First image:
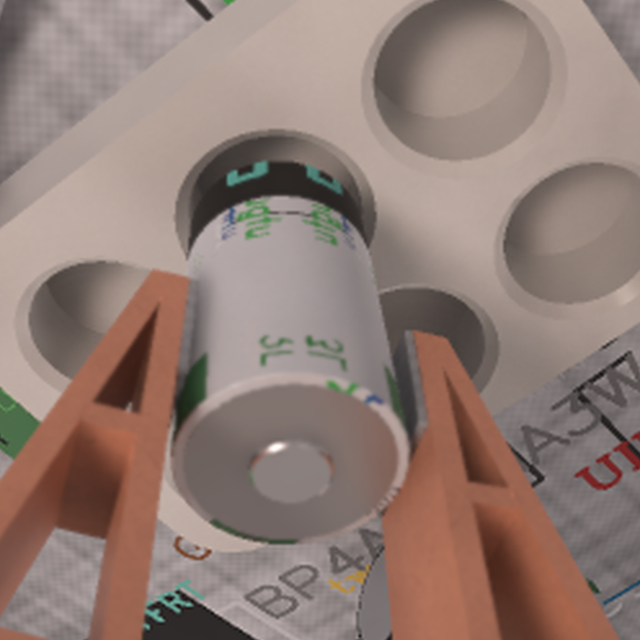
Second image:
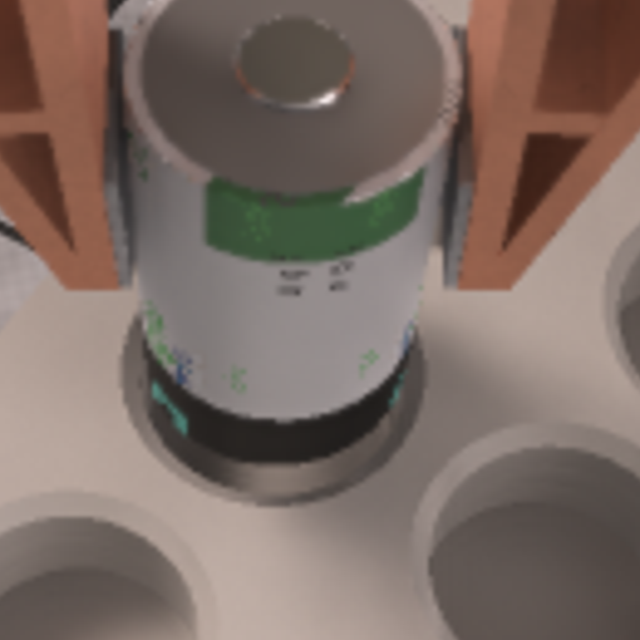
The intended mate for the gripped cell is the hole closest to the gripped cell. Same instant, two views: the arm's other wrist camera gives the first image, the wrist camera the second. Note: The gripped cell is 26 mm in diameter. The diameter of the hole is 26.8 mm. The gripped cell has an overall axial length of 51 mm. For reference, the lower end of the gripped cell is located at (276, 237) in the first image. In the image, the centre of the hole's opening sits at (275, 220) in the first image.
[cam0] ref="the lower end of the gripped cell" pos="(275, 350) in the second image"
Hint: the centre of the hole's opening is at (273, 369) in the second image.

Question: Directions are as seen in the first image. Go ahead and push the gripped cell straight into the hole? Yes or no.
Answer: Yes. It's lined up and straight, so guide it straight in.

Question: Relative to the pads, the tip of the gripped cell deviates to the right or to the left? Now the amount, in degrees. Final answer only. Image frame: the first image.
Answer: 2° left
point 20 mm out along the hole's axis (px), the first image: (278, 294)
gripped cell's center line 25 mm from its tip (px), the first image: (282, 335)
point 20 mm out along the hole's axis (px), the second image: (277, 279)
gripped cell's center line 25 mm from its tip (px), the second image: (283, 226)
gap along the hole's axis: 4.8 mm
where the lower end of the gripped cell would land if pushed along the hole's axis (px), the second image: (274, 370)
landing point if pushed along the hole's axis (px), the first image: (276, 221)
